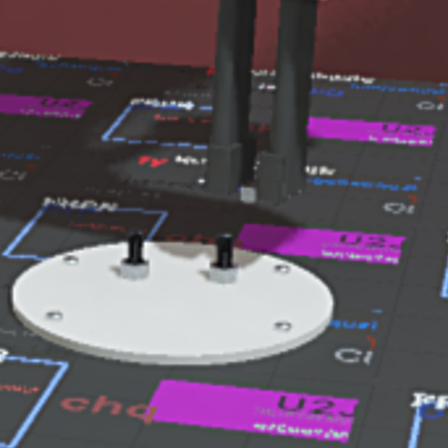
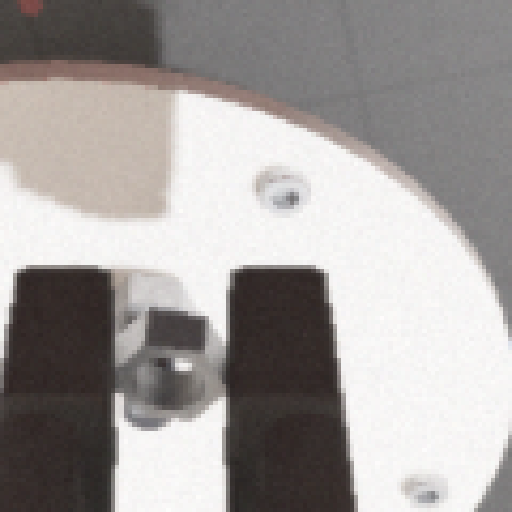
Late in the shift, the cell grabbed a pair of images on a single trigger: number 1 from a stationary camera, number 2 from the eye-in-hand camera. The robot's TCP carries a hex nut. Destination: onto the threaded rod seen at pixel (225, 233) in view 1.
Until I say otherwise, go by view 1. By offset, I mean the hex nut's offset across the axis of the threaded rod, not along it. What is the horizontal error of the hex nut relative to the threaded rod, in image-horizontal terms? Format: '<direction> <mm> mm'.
right 9.6 mm
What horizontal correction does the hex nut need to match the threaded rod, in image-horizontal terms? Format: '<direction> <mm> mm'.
left 9.6 mm
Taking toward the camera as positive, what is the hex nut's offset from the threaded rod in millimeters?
-16.4 mm
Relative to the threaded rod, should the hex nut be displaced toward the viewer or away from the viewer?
Toward the viewer
